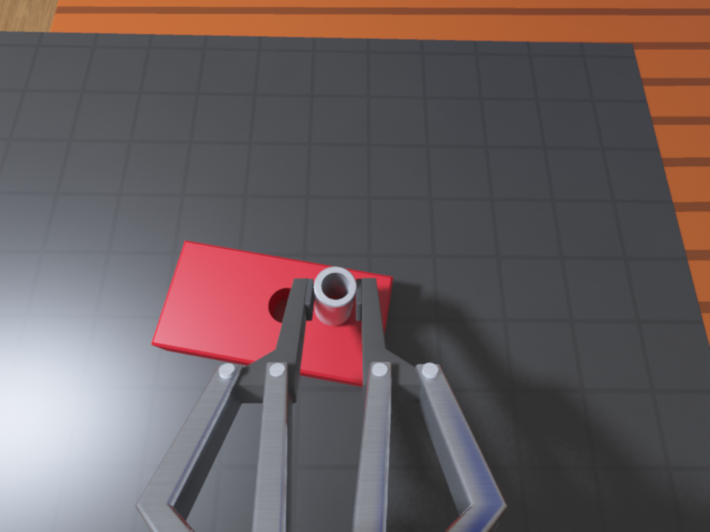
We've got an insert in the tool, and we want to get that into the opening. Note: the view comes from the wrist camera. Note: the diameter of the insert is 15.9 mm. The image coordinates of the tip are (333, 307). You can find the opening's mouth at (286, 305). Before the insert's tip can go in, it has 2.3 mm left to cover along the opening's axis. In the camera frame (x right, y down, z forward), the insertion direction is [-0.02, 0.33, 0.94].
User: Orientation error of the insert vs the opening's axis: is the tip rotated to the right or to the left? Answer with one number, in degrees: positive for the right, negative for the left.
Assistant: -3
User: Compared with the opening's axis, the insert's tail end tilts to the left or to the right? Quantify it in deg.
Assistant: Right, 3°
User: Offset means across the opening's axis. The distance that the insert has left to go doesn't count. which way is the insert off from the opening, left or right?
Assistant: right
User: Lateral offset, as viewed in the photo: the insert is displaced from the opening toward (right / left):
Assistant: Right
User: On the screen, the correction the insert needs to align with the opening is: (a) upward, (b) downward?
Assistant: (a) upward
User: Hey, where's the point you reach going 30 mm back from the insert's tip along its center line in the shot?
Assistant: (335, 286)
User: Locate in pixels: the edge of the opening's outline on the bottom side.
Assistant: (285, 323)
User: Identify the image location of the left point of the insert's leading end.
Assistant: (314, 307)
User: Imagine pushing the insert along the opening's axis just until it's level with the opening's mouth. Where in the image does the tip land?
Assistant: (333, 309)
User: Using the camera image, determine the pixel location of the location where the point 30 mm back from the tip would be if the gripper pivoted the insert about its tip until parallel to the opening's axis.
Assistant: (331, 288)
